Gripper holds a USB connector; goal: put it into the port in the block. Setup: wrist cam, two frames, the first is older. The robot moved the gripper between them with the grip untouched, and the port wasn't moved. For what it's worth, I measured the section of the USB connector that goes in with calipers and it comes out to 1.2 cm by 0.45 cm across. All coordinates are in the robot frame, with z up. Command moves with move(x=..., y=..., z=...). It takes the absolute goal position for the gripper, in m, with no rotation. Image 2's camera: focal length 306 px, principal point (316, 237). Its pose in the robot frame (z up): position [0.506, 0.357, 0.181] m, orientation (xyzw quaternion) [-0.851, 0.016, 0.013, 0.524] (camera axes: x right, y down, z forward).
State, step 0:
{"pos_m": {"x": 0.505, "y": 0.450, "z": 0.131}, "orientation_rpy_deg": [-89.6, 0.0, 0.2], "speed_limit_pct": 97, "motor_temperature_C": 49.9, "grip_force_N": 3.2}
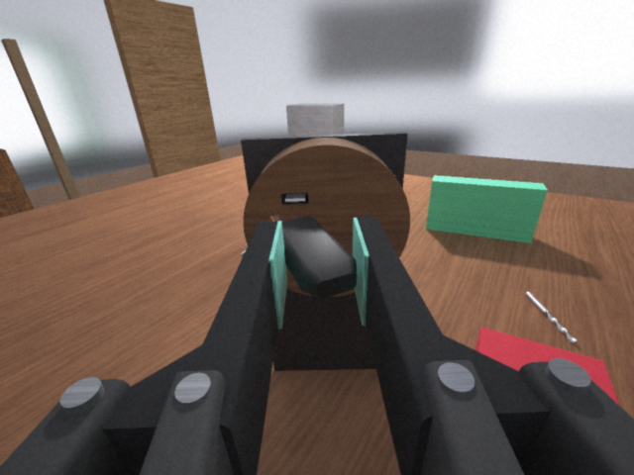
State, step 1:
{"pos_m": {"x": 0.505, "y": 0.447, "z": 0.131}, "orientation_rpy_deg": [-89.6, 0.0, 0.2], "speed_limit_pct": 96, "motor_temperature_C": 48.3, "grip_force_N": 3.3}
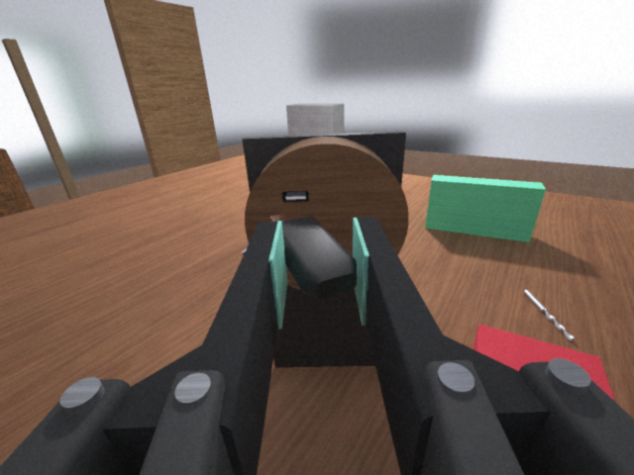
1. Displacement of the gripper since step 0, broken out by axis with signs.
{"x": 0.000, "y": -0.003, "z": 0.000}
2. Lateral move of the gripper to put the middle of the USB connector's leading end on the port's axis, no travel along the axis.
move(x=0.508, y=0.447, z=0.133)
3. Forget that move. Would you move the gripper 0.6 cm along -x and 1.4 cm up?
move(x=0.499, y=0.447, z=0.145)
